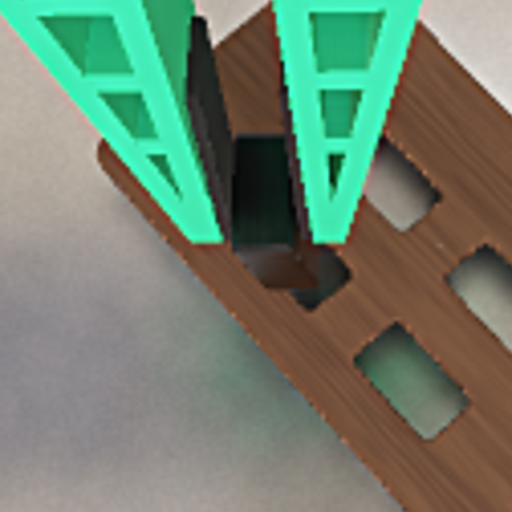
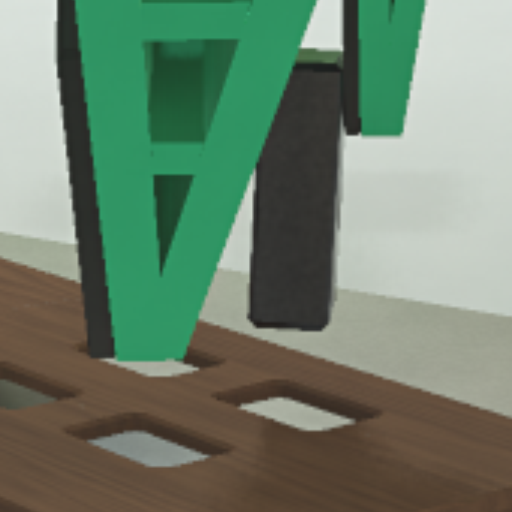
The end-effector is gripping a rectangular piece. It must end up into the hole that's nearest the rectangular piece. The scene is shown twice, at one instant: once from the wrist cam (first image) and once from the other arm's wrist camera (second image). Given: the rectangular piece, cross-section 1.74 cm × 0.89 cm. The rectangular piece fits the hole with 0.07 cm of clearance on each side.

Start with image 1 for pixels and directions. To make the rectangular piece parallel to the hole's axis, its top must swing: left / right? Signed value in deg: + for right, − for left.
4

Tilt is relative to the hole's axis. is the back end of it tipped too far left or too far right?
left

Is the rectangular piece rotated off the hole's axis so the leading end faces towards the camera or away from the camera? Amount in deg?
Away, 3°

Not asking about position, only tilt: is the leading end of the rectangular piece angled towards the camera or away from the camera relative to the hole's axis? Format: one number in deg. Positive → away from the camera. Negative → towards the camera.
3

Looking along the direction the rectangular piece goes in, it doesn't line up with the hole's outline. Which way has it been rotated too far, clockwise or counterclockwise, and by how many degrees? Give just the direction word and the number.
clockwise 42

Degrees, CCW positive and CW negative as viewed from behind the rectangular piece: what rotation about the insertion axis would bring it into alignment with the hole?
42°

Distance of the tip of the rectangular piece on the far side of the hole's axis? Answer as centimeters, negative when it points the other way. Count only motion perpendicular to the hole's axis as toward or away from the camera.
-0.04
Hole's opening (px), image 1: [295, 252]
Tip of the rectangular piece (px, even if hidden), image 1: [292, 237]
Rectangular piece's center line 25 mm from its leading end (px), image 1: [267, 197]
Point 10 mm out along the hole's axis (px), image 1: [291, 235]
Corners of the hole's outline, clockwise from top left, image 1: [236, 232], [282, 193], [355, 272], [309, 312]
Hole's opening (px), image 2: [296, 404]
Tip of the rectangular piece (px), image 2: [292, 316]
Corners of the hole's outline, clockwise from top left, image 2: [209, 395], [280, 379], [384, 413], [312, 430]
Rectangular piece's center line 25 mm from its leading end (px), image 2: [303, 91]
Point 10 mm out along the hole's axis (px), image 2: [294, 317]
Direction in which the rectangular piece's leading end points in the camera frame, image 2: [-0.04, 0.97, 0.23]
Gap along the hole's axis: 1.00 cm
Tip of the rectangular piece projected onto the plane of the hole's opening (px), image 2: [293, 403]
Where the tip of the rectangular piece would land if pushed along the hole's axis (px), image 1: [297, 254]
